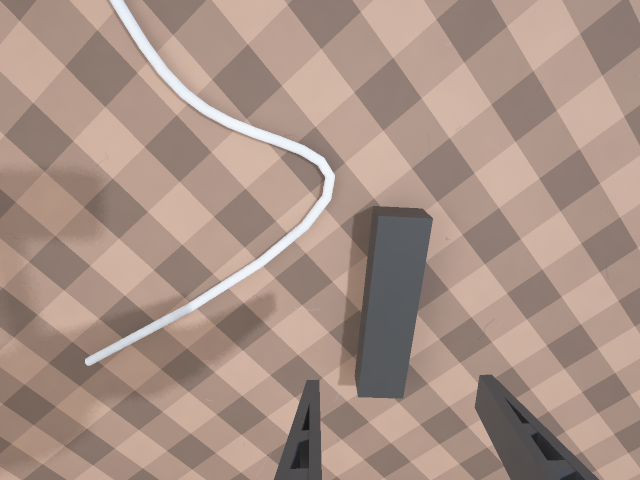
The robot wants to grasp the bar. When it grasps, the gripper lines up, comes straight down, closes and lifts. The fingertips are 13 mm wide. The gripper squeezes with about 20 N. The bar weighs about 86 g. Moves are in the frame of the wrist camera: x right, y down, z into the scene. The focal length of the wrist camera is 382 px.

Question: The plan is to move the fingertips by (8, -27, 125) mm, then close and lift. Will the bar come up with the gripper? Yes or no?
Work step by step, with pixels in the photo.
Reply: Open fingertips: (333, 274) and (410, 272)
Their height above the table: 13 mm
Way in: a finger hits the bar at (412, 287).
Answer: No
